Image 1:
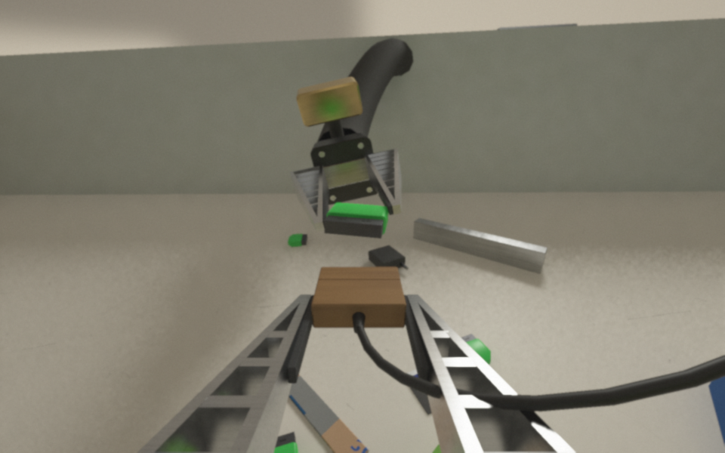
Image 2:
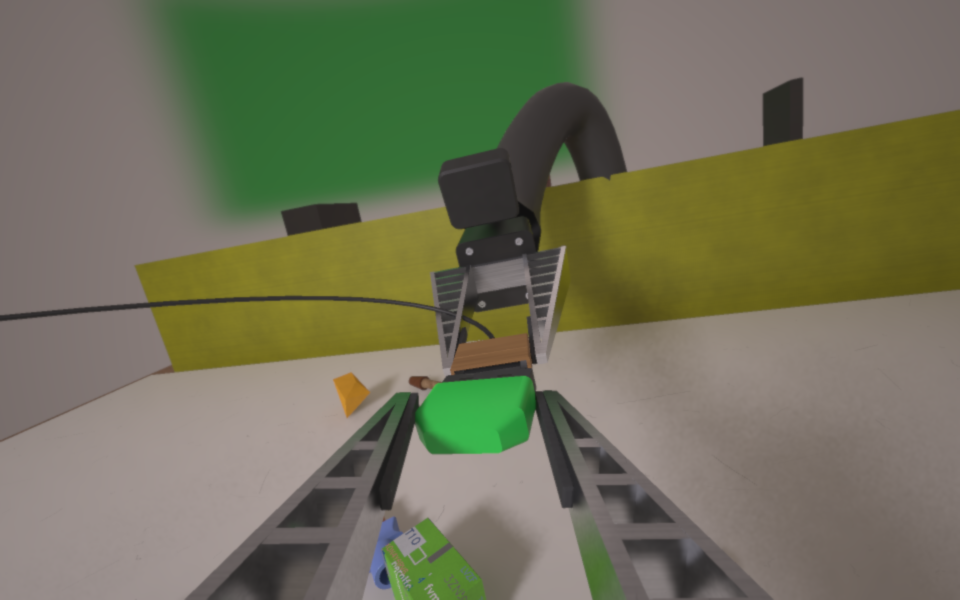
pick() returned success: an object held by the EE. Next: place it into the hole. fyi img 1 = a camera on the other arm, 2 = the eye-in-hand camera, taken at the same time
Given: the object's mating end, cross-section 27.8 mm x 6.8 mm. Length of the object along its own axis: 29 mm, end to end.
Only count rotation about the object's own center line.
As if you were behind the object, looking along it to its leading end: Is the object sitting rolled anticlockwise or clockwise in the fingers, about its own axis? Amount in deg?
Anticlockwise, 13.1°
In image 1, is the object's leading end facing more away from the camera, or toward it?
Toward
